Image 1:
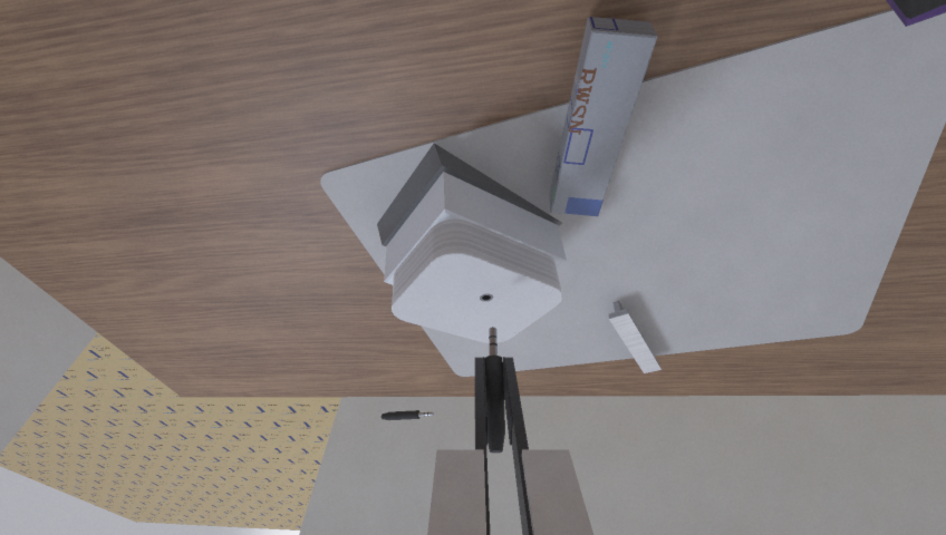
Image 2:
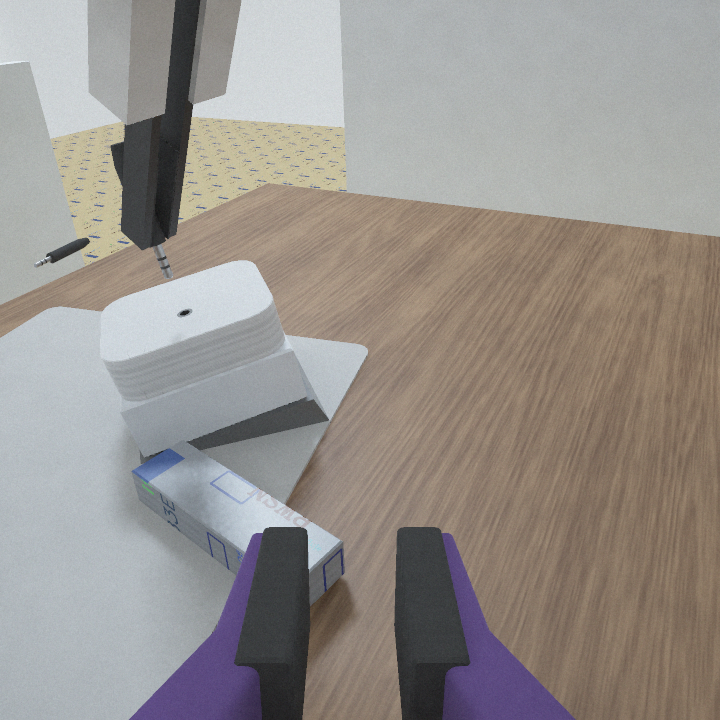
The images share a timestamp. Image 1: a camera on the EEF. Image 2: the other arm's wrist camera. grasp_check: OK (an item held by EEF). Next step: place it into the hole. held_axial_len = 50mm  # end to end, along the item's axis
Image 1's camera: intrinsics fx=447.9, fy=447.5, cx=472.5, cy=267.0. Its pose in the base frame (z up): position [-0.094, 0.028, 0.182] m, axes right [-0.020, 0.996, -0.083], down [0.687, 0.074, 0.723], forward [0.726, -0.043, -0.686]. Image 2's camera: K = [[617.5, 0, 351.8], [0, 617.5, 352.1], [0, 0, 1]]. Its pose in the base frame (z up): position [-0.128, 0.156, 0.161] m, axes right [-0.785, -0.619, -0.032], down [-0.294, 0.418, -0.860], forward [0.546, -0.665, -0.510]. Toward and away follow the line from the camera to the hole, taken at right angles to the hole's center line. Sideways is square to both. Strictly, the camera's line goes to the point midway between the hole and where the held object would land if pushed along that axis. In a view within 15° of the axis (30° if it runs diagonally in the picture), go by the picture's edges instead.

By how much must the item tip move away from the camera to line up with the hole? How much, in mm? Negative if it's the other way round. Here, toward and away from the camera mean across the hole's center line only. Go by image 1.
1
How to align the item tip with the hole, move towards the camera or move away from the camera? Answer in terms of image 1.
away
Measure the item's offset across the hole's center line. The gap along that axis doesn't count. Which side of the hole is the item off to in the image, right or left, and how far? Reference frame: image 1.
Right, 1 mm
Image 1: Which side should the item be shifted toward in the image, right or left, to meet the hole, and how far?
Left, 1 mm
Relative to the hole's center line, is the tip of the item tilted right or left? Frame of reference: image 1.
right
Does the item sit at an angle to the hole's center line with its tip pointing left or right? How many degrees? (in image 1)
3.9 deg right
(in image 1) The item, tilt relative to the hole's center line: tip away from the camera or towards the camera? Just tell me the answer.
towards
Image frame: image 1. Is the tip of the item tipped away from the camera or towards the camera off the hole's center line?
towards
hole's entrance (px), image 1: (486, 297)
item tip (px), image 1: (492, 328)
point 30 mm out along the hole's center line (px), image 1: (492, 357)
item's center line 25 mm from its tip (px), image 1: (494, 384)
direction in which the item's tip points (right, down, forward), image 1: [0.00, -0.83, 0.55]
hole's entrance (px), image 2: (184, 313)
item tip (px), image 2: (169, 277)
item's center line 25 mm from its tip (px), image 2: (144, 214)
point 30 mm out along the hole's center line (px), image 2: (157, 244)
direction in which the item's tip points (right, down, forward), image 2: [0.22, 0.86, 0.46]
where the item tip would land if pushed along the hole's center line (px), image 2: (184, 315)
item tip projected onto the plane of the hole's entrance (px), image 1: (489, 295)
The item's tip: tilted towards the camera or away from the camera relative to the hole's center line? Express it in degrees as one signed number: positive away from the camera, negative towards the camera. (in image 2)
-5.6
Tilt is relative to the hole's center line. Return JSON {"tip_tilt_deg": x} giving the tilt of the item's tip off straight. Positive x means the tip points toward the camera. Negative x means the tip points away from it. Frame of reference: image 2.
{"tip_tilt_deg": 5.6}
